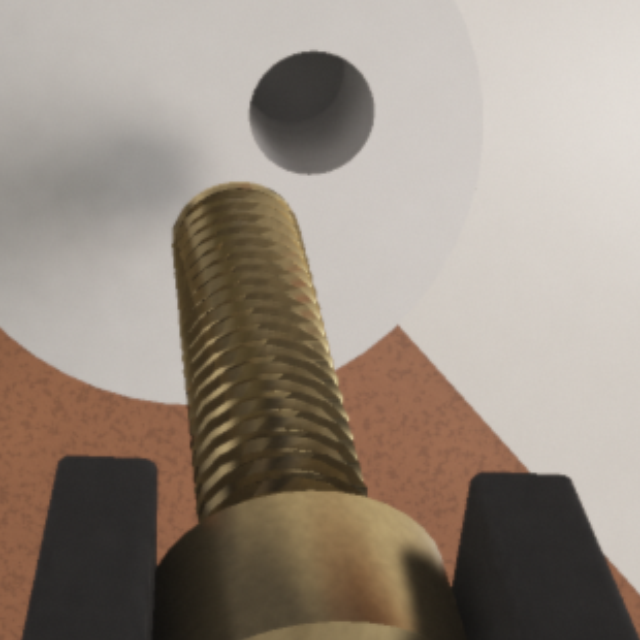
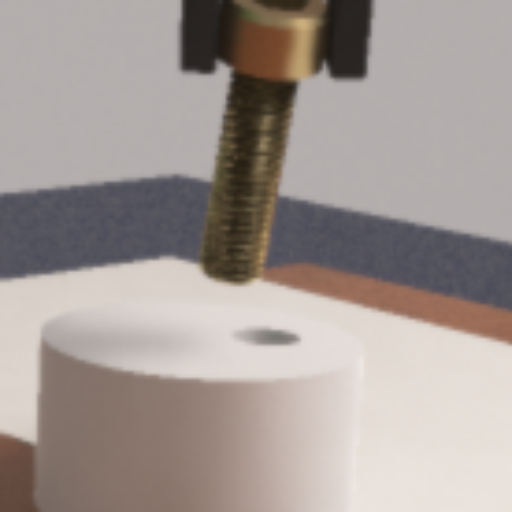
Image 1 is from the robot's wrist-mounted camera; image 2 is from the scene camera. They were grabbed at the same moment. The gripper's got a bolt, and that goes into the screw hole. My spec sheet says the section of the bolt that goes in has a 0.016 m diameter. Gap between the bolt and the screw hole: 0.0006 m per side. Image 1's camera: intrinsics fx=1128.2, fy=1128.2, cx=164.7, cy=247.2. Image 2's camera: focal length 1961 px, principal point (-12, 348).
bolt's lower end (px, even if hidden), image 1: (235, 232)
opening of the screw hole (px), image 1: (311, 113)
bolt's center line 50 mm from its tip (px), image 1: (288, 548)
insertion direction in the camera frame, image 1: [0.04, -0.30, 0.95]
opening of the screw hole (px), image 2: (265, 336)
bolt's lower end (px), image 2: (230, 270)
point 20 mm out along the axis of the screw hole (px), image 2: (271, 257)
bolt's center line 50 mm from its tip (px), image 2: (264, 77)
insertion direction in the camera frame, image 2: [-0.03, 0.97, 0.25]
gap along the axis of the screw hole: 19 mm
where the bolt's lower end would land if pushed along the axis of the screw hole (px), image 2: (225, 346)
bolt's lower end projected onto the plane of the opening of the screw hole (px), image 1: (232, 194)
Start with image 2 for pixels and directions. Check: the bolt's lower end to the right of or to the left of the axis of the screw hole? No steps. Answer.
left
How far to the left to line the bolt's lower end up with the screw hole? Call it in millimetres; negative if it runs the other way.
-10
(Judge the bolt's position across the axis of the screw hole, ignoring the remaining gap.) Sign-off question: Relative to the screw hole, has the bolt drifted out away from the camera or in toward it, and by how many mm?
In toward the camera, 12 mm
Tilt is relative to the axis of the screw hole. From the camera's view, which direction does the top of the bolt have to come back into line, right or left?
Left
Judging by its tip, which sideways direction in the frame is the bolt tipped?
Left
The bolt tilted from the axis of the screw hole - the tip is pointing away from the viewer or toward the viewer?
away
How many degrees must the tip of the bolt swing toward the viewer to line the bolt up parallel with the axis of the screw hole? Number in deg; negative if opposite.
17
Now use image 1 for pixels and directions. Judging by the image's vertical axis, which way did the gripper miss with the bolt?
Down
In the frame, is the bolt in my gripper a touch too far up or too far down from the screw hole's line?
down
